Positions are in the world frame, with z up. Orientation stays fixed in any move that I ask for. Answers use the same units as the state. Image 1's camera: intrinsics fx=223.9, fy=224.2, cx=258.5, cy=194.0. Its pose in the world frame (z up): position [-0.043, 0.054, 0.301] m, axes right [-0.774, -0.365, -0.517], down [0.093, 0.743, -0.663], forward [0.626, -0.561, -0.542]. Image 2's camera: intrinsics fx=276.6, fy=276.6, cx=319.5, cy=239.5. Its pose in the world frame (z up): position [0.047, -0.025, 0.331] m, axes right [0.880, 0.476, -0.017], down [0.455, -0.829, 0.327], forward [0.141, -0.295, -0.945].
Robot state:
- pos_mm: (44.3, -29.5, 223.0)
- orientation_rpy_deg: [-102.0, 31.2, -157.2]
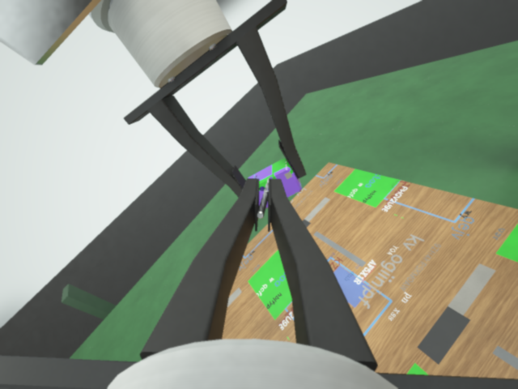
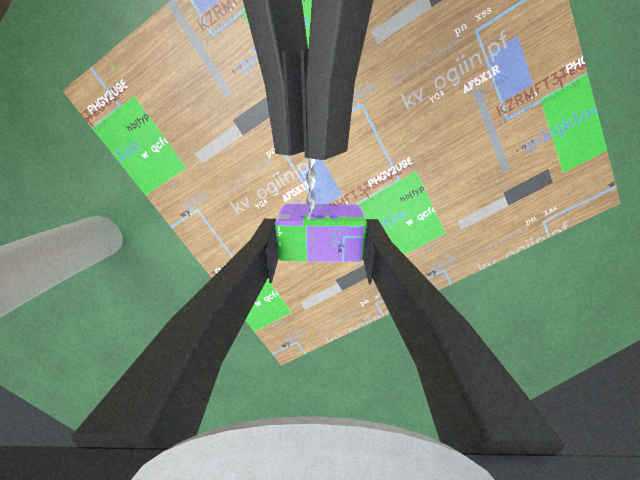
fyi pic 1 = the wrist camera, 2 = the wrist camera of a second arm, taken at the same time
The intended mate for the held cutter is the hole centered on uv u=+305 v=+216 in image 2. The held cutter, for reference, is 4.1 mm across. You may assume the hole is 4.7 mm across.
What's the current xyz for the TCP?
(44.3, -29.5, 223.0)
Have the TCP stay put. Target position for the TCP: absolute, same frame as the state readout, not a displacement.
(44.3, -29.5, 223.0)
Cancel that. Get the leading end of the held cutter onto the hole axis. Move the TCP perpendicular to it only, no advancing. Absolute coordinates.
(41.6, -30.0, 217.8)
